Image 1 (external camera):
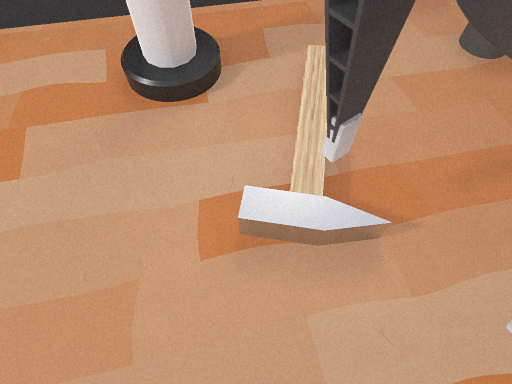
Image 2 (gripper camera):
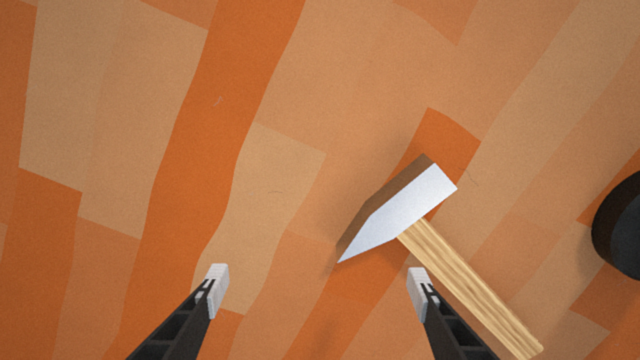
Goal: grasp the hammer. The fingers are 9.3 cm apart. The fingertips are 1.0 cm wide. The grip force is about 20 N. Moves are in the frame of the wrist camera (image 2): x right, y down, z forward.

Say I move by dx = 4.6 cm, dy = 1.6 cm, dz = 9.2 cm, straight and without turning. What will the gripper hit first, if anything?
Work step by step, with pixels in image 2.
Path of the gripper's tip: (317, 275) to (374, 260)
Height above the table: 7.5 cm to -0.6 cm
After 7.3 cm, a finger hits the hammer at (438, 258).
Answer: The hammer
